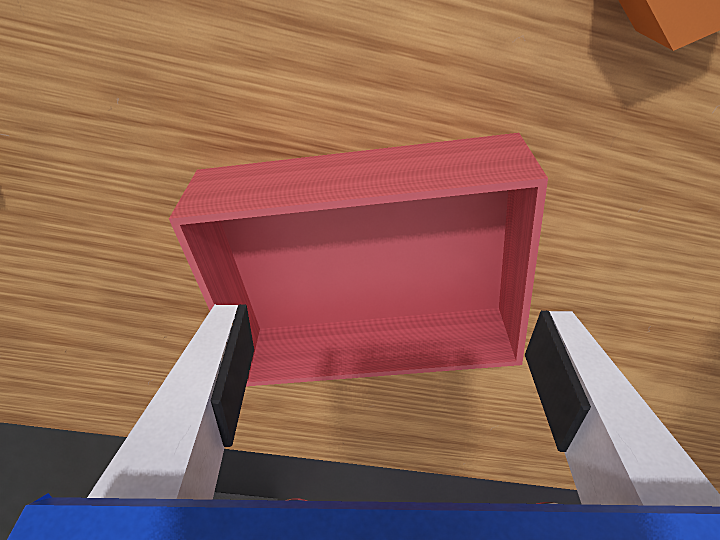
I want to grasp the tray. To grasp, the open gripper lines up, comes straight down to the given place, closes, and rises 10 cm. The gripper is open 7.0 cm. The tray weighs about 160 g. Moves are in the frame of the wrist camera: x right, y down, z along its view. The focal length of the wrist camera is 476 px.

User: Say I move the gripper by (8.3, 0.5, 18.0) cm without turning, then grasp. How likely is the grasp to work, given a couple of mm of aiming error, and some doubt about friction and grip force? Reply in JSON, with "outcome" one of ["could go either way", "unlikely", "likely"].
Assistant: {"outcome": "likely"}

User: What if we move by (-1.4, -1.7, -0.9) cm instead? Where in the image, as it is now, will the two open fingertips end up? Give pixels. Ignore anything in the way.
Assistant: (182, 257) and (485, 264)
